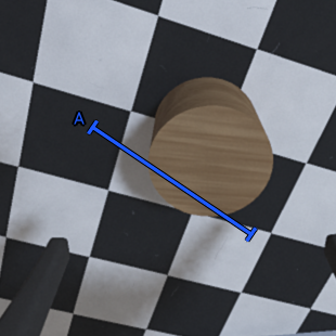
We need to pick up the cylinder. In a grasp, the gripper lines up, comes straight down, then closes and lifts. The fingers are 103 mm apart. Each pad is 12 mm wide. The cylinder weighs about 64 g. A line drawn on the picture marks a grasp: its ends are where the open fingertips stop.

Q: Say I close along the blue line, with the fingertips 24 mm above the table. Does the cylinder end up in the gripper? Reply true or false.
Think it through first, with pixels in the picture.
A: Open fingertips: (92, 127) and (251, 234)
Way in: clear.
The fingers overlap it by 19 mm from their tips.
They meet a corner or a slope.
That's too steep for friction to hold.
Answer: false
